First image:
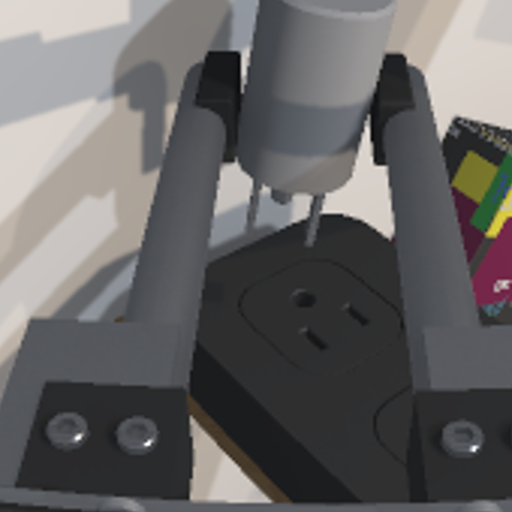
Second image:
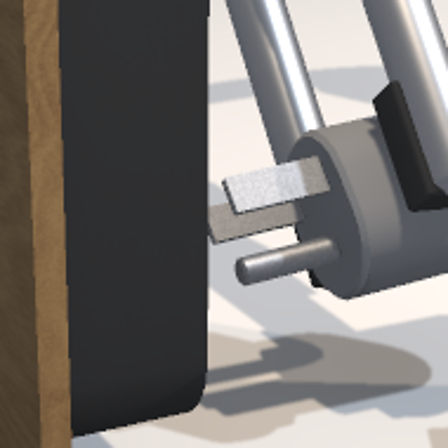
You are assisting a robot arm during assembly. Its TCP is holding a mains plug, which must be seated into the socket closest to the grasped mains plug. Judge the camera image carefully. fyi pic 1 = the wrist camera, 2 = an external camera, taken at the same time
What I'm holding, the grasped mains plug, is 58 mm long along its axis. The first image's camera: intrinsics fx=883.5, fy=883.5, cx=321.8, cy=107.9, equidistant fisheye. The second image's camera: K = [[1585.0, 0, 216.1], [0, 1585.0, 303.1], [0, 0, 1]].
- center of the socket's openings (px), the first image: (320, 313)
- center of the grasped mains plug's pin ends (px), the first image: (280, 216)
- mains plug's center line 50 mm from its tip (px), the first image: (324, 12)
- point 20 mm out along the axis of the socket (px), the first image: (330, 246)
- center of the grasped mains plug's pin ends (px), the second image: (227, 240)
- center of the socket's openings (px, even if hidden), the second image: (114, 194)
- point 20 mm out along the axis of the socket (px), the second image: (229, 176)
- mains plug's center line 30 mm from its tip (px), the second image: (384, 201)
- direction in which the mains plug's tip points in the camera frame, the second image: [-0.90, 0.24, -0.36]
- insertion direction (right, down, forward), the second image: [-0.89, 0.17, -0.43]
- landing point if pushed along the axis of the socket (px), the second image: (106, 261)
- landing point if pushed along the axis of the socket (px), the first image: (273, 289)
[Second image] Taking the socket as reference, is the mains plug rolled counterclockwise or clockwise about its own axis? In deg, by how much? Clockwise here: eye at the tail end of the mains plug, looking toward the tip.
clockwise, 41.3°
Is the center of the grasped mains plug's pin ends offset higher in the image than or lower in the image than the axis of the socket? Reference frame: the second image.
lower
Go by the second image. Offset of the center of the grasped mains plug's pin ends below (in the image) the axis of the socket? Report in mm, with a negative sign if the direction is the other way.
10
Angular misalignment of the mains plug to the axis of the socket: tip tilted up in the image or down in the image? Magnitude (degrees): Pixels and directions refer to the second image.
down, 3.8°
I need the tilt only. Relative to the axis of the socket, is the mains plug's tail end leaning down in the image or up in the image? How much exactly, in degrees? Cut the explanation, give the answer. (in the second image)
up, 3.8°
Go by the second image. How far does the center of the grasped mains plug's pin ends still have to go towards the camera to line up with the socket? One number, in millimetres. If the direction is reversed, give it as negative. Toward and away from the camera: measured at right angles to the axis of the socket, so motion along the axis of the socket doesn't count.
8
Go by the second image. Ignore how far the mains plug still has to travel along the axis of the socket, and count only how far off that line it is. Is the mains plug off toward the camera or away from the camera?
away from the camera
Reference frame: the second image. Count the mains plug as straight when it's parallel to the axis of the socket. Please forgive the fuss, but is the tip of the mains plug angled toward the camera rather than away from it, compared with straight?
No
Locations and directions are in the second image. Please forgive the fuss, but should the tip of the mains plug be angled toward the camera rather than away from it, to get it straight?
Yes
